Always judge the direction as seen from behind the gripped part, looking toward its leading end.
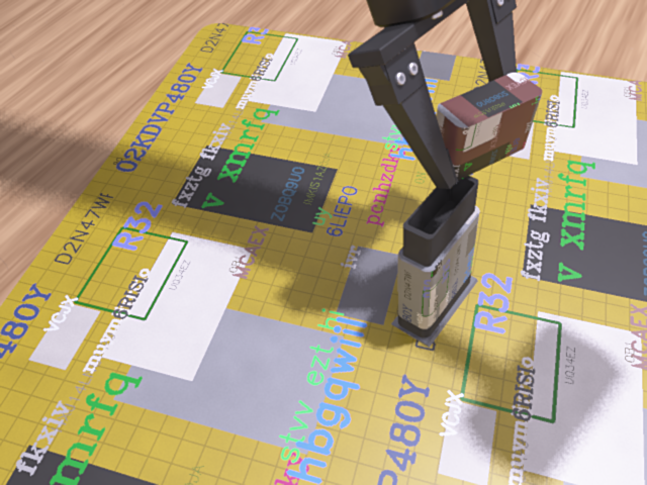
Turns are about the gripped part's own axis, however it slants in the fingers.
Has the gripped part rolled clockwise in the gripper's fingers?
yes

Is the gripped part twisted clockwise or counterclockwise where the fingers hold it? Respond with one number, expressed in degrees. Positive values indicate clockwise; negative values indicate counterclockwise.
18.1
